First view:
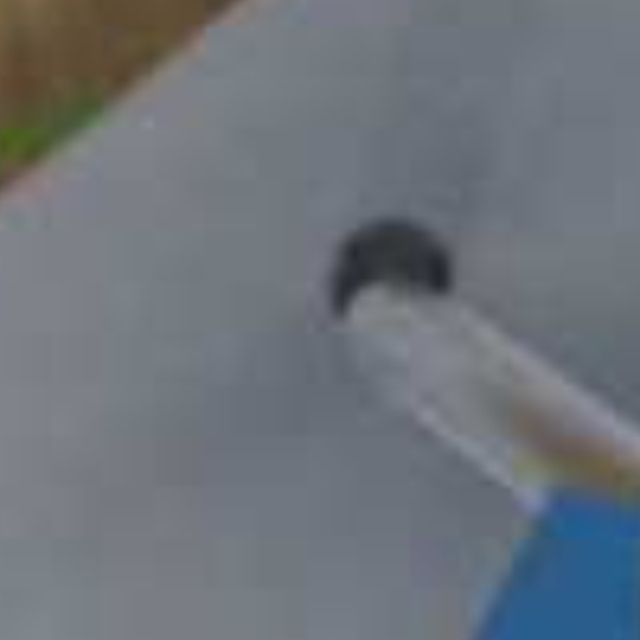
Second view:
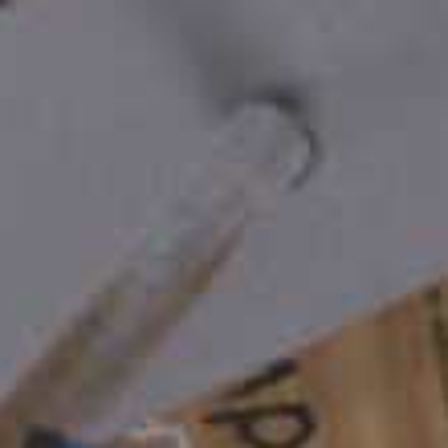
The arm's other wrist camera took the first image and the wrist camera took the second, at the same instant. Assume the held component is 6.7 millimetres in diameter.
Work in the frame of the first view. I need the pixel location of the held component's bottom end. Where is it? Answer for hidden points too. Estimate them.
(394, 327)

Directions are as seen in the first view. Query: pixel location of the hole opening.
(391, 282)

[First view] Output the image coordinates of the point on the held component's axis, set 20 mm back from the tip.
(511, 413)

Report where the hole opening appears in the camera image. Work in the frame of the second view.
(269, 155)

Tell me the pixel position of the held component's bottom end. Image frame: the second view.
(268, 141)

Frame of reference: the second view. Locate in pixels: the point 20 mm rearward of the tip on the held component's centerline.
(158, 276)

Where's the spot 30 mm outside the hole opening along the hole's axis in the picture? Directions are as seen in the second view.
(269, 427)

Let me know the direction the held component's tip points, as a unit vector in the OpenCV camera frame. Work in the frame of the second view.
[0.49, -0.55, 0.67]

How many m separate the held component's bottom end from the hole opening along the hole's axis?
0.002 m

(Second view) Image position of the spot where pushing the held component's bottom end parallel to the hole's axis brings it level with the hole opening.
(268, 129)

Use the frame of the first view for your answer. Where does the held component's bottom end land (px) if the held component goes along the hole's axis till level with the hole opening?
(396, 323)

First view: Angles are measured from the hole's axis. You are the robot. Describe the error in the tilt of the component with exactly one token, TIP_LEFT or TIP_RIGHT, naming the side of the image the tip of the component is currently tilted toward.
TIP_LEFT

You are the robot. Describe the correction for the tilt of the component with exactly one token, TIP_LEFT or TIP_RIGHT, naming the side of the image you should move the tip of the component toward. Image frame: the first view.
TIP_RIGHT

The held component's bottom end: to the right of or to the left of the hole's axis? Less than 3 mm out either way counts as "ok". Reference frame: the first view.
ok

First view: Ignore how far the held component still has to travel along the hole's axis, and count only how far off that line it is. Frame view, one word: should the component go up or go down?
up

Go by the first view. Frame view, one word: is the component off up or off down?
down

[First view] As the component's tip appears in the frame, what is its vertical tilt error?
Tip tilted up
